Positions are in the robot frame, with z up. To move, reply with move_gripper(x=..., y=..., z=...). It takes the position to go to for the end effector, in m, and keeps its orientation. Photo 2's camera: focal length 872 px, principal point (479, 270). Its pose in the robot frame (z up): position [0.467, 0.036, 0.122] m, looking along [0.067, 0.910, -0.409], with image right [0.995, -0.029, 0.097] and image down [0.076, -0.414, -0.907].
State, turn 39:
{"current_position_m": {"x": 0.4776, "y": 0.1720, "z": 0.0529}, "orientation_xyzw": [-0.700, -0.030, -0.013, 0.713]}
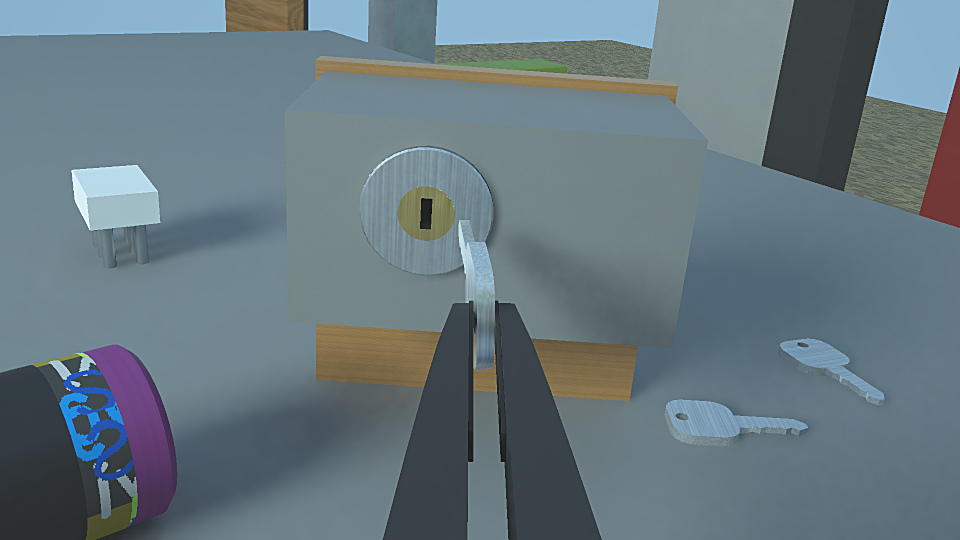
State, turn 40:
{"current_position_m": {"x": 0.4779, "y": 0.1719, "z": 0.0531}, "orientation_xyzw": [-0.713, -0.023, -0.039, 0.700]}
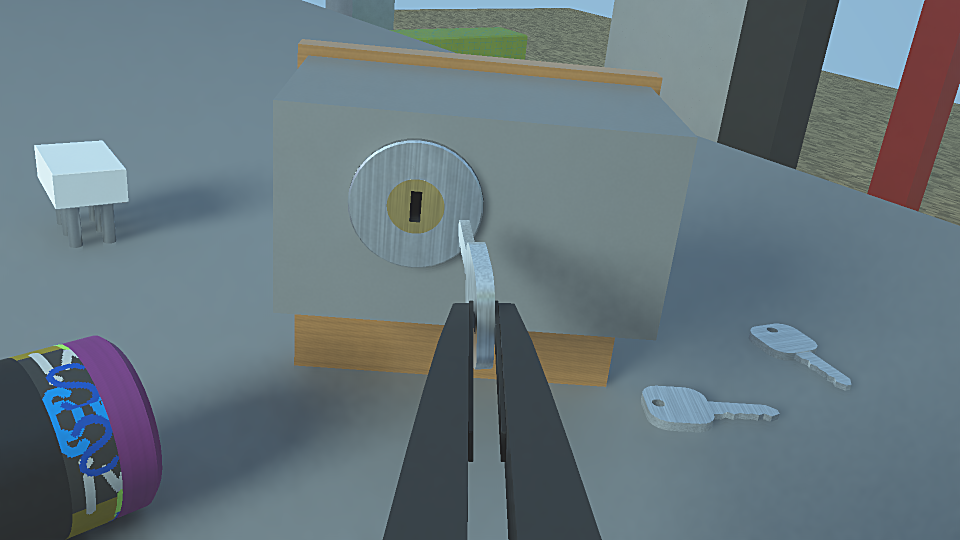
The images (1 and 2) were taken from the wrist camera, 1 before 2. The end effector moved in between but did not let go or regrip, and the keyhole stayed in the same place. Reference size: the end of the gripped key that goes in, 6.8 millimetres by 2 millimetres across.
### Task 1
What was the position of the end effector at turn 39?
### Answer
{"x": 0.4776, "y": 0.1720, "z": 0.0529}
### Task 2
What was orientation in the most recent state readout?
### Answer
[-0.713, -0.023, -0.039, 0.700]
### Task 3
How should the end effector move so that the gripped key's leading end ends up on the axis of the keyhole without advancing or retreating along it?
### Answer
move_gripper(x=0.4675, y=0.1719, z=0.0531)
